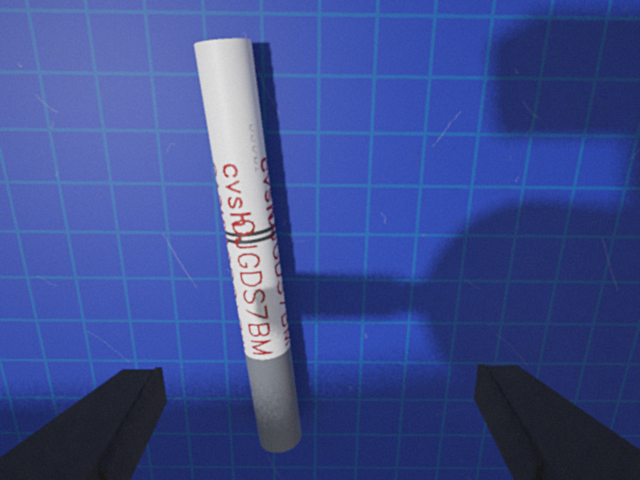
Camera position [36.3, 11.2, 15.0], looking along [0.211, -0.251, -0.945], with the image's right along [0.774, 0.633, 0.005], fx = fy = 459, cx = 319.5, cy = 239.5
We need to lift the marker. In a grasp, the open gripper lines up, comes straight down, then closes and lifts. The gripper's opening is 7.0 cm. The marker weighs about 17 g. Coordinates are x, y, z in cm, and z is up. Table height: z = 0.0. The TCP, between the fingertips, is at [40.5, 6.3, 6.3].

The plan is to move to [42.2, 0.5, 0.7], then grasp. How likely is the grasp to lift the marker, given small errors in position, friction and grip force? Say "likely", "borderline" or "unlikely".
likely

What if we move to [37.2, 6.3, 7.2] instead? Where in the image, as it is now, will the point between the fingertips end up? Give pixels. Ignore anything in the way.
[188, 322]
